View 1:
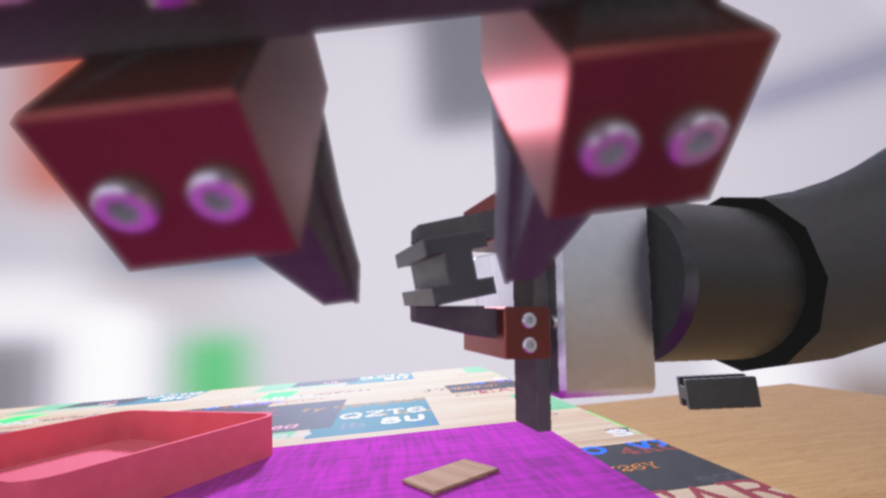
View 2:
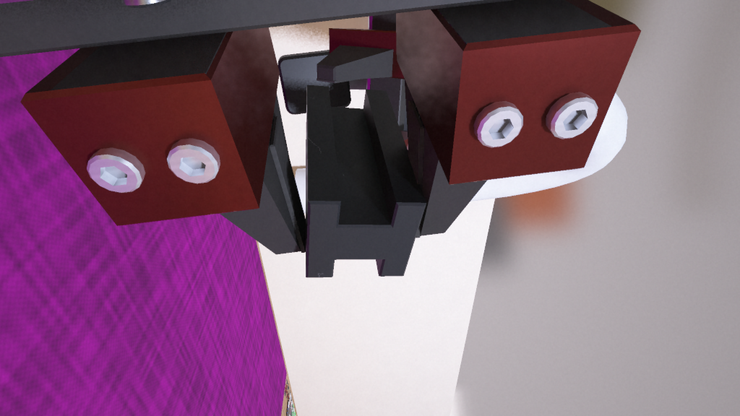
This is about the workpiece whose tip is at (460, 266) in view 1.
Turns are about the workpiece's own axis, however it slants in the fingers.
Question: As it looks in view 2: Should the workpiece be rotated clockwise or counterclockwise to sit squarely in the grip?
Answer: counterclockwise
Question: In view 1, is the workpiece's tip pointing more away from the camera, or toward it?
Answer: toward
